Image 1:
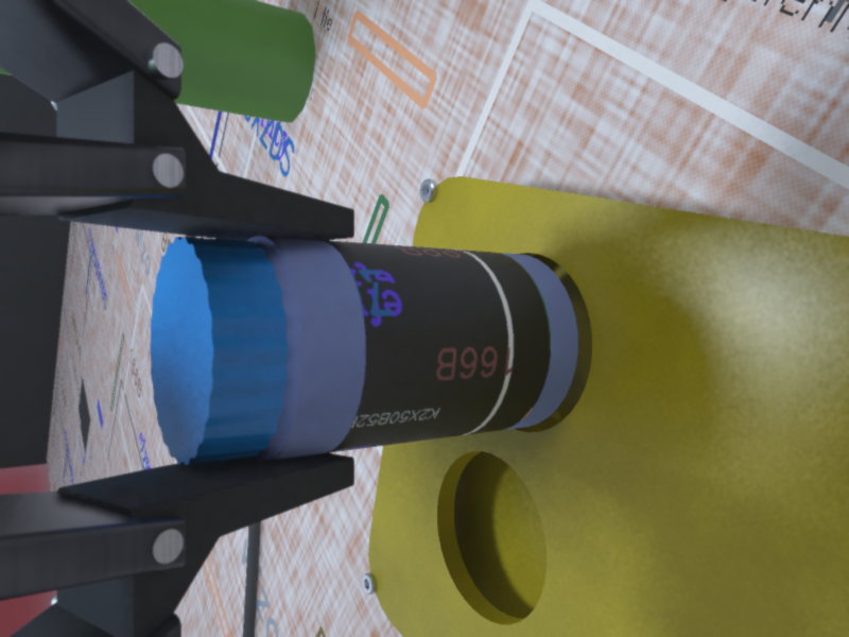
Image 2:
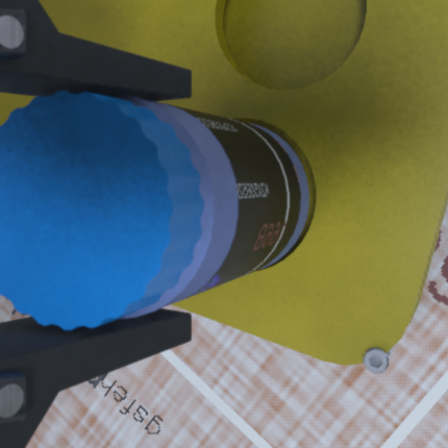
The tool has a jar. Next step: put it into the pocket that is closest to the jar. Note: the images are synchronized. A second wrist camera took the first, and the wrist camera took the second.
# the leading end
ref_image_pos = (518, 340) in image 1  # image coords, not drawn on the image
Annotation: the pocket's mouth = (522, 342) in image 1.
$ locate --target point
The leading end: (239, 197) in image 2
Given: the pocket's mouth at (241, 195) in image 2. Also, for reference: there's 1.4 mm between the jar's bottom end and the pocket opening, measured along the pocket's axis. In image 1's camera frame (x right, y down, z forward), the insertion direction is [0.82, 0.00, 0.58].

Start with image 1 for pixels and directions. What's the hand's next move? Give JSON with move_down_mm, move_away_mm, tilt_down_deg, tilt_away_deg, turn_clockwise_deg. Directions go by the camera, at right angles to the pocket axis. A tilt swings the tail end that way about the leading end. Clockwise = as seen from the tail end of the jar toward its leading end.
{"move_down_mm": 0.5, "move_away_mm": 0.0, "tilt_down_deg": 0, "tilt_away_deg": 0, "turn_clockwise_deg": 0}
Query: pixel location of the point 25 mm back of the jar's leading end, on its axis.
(435, 342)
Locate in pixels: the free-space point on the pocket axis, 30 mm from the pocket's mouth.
(421, 345)
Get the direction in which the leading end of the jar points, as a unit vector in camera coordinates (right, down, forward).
[0.82, 0.00, 0.58]
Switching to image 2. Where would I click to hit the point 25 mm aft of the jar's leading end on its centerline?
(202, 199)
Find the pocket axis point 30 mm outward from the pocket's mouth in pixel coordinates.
(196, 198)
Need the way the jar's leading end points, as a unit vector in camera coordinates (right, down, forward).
[0.33, 0.00, 0.95]
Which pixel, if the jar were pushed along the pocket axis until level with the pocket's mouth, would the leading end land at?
(241, 197)
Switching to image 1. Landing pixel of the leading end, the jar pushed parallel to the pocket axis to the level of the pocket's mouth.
(522, 340)
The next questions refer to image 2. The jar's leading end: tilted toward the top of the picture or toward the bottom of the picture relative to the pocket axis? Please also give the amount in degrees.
0.1° down
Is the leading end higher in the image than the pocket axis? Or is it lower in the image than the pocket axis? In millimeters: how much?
0.5 mm lower
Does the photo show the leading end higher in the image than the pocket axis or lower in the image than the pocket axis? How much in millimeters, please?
0.5 mm lower
